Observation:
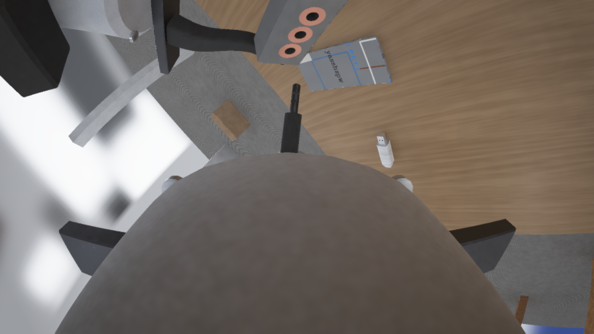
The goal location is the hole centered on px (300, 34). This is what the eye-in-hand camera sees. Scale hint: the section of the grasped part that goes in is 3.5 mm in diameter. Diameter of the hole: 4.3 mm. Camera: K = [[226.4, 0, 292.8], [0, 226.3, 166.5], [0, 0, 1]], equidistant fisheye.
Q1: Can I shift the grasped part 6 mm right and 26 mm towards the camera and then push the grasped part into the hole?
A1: Not yet. Tilt the grasped part's rear end 19° right and 6° towards the camera, pivoting on its leading end. Then make that move, and push it straight in.
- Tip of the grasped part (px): (296, 84)
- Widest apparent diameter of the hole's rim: 12 px
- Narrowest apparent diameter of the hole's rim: 7 px
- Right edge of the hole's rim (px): (306, 33)
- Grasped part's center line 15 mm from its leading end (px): (293, 116)
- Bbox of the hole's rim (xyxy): [294, 30, 306, 38]
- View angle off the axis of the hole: 50°
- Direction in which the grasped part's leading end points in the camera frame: [0.11, -0.99, 0.00]
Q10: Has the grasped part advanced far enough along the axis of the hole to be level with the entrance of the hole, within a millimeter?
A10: No
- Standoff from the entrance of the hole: 5 mm
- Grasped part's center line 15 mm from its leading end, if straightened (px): (304, 114)
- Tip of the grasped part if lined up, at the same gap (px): (303, 45)
